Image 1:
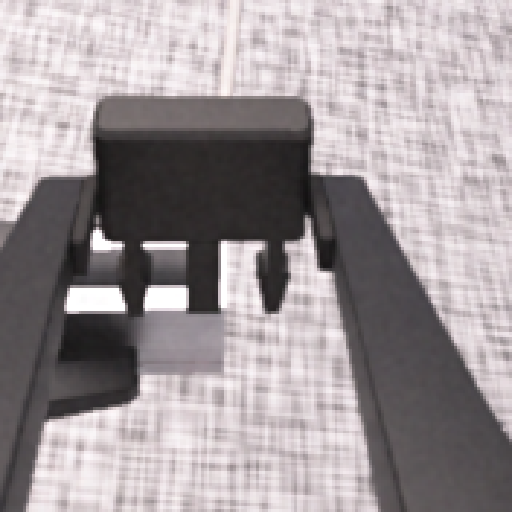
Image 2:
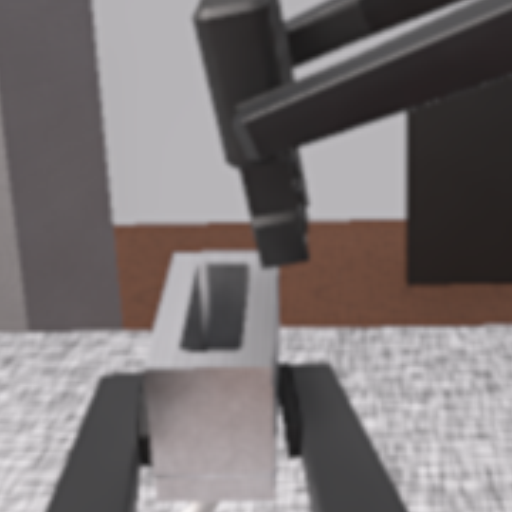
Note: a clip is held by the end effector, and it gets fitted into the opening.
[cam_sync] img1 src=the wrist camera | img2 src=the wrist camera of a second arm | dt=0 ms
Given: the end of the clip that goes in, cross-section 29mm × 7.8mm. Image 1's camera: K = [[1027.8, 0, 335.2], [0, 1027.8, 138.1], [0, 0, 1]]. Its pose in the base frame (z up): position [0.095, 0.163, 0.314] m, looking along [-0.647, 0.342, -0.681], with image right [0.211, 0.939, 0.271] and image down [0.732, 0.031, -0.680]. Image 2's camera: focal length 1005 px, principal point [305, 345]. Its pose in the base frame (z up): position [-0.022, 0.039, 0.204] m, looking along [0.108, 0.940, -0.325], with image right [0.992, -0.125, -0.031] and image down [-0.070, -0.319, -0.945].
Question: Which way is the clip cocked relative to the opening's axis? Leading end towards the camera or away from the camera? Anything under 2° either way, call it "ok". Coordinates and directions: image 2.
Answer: ok
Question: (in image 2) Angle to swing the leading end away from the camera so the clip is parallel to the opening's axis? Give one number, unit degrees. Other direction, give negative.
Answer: 0.7
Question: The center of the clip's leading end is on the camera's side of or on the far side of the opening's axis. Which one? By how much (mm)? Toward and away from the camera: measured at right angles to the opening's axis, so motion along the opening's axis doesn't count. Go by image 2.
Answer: Far side, 15.0 mm
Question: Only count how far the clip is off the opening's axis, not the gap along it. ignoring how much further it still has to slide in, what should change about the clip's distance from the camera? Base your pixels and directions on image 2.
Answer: make it closer
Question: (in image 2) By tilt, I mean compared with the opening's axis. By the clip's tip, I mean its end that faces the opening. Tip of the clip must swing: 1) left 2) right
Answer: 1
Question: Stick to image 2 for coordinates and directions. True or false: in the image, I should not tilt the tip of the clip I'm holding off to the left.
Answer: False
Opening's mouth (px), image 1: [117, 268]
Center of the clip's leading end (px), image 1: [204, 299]
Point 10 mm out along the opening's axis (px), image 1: [114, 234]
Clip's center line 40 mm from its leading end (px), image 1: [204, 113]
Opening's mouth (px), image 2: [217, 303]
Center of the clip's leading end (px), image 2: [286, 233]
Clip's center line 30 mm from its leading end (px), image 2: [249, 53]
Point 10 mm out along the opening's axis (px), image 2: [214, 244]
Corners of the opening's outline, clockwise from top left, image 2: [197, 263], [251, 262], [242, 351], [178, 352]
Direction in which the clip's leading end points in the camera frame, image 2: [0.18, 0.86, 0.48]
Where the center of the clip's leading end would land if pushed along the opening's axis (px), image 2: [287, 261]
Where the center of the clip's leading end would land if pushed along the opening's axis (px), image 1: [204, 315]
